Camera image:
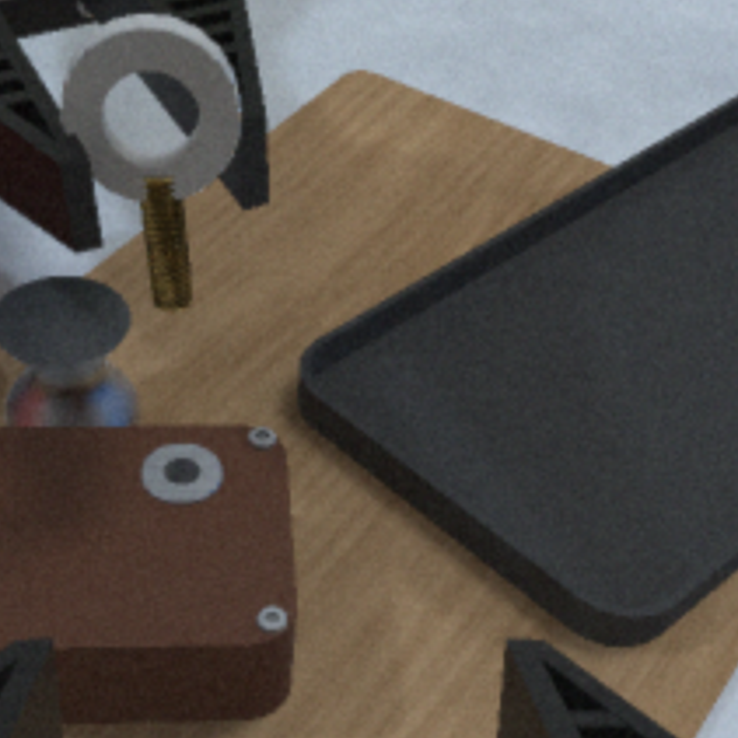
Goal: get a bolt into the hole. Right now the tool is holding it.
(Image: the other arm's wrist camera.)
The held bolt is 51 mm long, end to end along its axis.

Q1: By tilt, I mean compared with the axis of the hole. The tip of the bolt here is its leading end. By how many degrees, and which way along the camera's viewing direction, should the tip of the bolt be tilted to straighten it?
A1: 3° away from the camera
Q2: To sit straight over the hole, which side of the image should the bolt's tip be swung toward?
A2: Left
